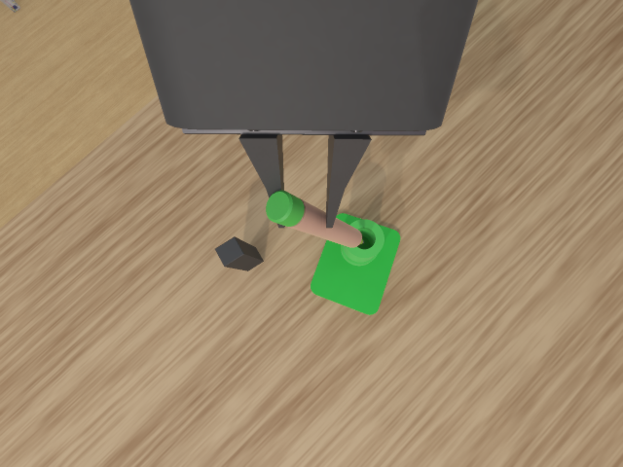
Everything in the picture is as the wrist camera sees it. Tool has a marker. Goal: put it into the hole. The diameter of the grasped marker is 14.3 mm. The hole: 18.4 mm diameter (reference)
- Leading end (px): (362, 242)
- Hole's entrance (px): (364, 238)
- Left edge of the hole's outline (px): (352, 238)
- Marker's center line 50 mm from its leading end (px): (337, 231)
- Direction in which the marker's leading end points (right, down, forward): [0.49, 0.17, 0.85]
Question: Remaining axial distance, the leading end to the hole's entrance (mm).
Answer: Can't tell exactly from nearly end-on: about 0 to 13 mm. A look from the side would help.
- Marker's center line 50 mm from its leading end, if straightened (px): (371, 228)
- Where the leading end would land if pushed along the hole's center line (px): (362, 243)
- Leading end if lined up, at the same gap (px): (365, 236)
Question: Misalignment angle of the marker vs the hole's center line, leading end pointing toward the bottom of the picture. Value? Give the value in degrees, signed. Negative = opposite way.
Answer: -1
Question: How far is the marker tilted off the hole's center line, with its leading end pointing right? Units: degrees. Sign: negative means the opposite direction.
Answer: 24
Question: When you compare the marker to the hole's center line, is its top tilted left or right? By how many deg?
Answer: Left, 24 degrees
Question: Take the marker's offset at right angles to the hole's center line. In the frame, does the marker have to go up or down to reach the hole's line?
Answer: It has to go up in the frame.
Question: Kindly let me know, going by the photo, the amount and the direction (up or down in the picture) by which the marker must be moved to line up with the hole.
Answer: Up, 5 mm
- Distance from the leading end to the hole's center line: 5 mm
